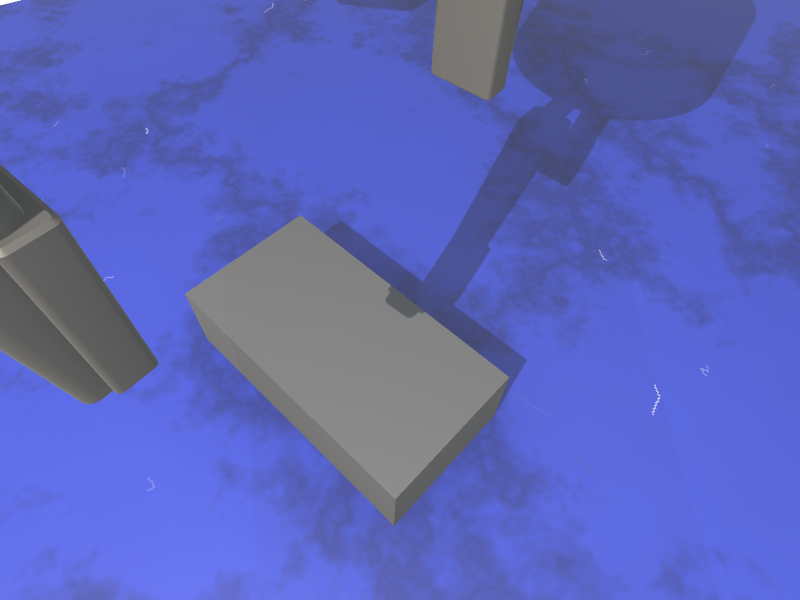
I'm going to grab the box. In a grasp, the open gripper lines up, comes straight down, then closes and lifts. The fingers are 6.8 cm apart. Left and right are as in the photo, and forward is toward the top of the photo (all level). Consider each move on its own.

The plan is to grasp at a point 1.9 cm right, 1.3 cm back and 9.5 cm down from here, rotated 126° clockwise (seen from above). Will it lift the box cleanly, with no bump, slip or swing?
No.

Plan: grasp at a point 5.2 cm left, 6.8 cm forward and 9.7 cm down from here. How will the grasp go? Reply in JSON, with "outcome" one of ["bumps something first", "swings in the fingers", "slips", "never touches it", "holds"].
{"outcome": "never touches it"}

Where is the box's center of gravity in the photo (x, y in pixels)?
(342, 356)
